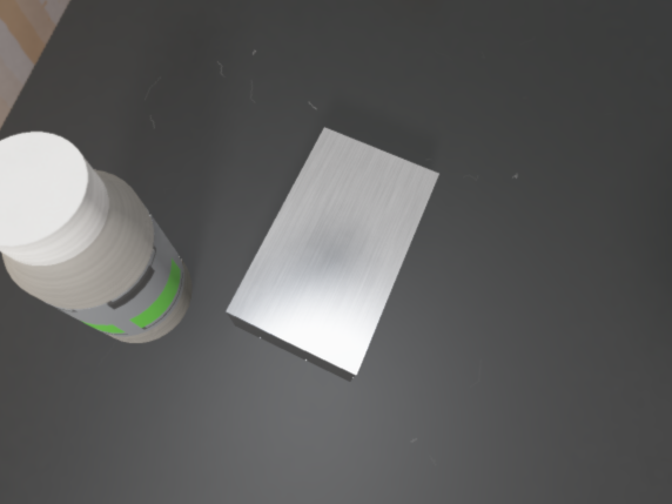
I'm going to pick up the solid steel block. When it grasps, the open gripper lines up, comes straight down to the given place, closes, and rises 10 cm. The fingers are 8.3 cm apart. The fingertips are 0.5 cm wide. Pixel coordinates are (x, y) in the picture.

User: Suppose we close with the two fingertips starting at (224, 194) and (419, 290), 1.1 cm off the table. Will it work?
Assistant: Yes.
